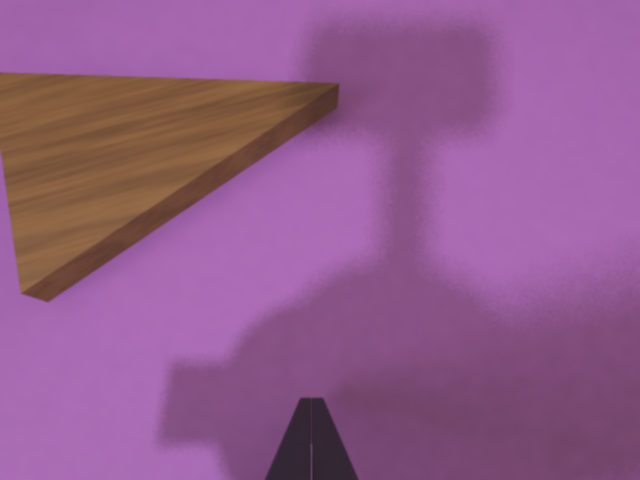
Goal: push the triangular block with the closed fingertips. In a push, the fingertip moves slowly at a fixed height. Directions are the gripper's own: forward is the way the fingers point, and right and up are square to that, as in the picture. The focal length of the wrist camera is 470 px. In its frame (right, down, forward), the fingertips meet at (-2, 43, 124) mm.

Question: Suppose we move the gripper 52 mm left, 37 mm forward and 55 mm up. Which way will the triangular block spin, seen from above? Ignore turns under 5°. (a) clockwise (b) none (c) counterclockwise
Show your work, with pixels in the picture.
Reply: The push goes from (311, 405) to (141, 174).
In the picture, it goes mostly up.
The center of mass is at (130, 153).
The push's line passes through the center of mass.
Pushing up, through the center of mass, slides it with almost no turn.
Answer: b

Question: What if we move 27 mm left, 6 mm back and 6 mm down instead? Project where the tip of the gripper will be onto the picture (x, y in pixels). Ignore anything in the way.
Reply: (203, 443)

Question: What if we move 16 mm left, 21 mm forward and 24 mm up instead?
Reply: (255, 289)

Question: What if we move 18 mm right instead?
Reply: (380, 404)
